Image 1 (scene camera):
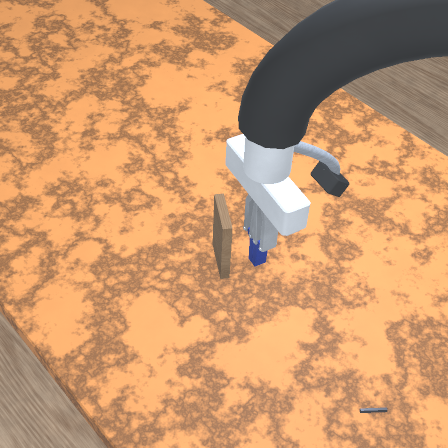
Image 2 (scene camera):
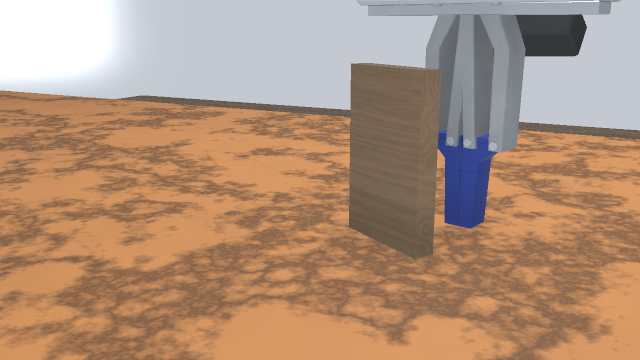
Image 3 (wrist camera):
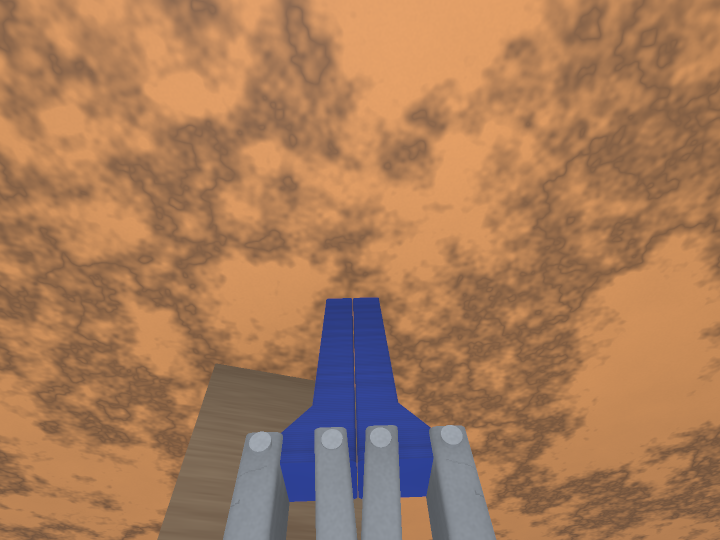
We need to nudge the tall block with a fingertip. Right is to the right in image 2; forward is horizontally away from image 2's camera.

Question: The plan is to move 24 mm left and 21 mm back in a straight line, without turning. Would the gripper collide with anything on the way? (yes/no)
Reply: yes
